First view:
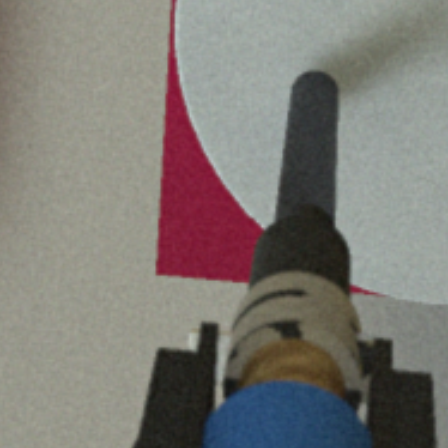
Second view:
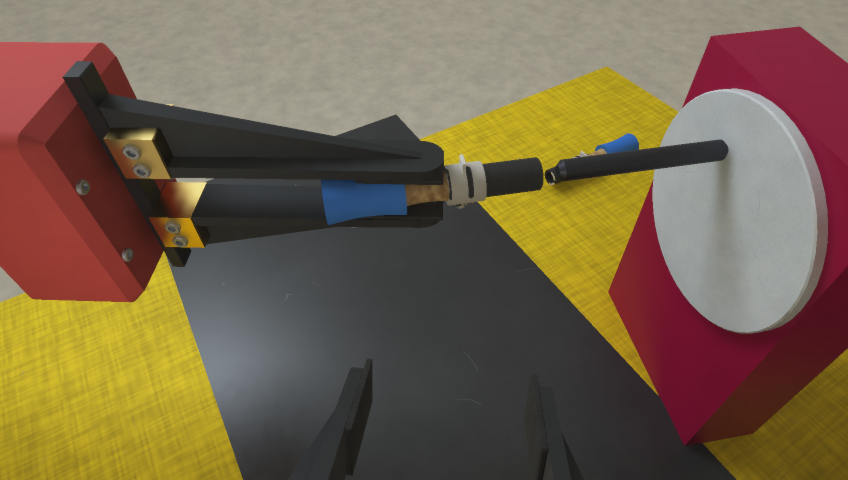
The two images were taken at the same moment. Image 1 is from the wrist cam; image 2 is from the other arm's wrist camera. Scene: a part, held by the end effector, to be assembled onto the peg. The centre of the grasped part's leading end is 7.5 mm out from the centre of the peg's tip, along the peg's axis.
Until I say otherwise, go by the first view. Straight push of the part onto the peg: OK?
Yes. It's lined up and straight, so slide it straight on.
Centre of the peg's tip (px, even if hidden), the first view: (303, 237)
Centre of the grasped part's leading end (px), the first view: (301, 259)
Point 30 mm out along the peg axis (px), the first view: (295, 337)
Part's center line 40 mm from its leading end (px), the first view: (290, 411)
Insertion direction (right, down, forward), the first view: [0.08, -0.20, 0.98]
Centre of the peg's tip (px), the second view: (557, 171)
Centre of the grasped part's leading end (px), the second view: (538, 173)
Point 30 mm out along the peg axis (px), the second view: (479, 181)
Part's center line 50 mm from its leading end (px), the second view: (405, 190)
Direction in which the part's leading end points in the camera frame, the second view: [0.99, -0.14, 0.10]
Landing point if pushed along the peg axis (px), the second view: (557, 171)
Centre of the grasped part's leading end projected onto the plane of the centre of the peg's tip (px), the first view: (303, 237)
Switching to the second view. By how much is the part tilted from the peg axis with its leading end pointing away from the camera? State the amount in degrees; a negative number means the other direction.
0
